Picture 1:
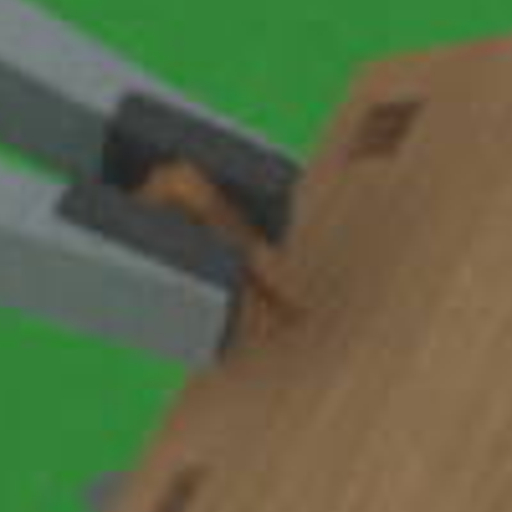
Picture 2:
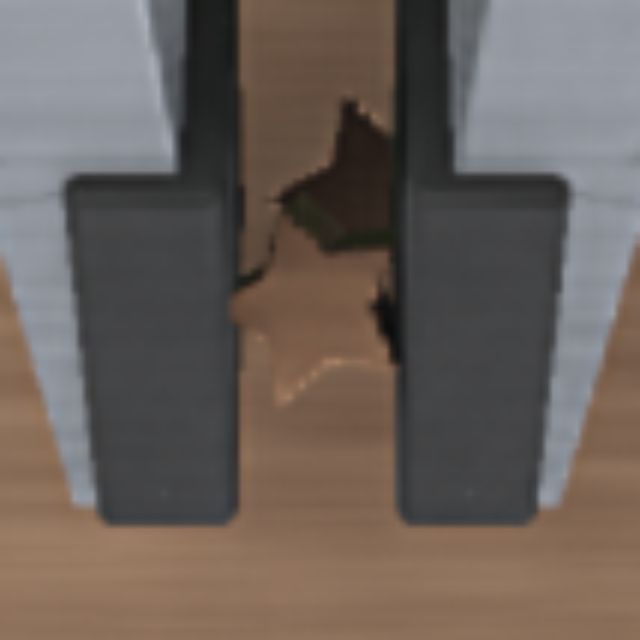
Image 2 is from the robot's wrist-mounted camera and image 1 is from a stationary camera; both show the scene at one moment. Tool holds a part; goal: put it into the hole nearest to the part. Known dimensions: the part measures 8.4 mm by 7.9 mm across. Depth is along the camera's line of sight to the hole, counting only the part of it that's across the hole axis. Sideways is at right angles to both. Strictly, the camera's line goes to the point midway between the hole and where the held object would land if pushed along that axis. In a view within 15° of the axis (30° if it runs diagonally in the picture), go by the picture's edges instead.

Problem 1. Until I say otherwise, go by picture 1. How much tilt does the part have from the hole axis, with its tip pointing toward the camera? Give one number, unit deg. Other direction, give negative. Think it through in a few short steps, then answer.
If it were straight, the part would be seen about 61° from end-on
It's seen about 60° from end-on
Its rear end leans 61 - 60 = 1° toward the camera, so its tip points away from the camera
Answer: -1

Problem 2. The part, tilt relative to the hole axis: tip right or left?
right

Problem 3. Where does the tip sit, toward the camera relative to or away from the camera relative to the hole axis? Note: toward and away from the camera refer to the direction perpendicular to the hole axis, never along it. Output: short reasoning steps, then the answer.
Tip at [283, 312], hole at [280, 312]
Gap along the axis ≈ 2.2 mm
Pushed straight in, it lands at [294, 324]
Its miss has a component of 18.1 px toward the camera
Scale that way ≈ 4.04 px/mm
Offset = 18.1 / 4.04 = 4.5 mm
Answer: toward
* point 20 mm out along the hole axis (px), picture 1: [179, 203]
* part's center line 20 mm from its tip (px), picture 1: [179, 207]
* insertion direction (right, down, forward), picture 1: [0.51, 0.68, 0.52]
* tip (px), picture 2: [331, 276]
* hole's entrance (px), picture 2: [378, 199]
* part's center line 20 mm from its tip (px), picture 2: [315, 301]
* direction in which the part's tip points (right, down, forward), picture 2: [0.04, -0.09, 1.00]
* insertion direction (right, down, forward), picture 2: [0.00, -0.09, 1.00]
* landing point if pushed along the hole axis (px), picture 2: [330, 274]

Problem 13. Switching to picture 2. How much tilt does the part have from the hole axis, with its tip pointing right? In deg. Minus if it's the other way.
2
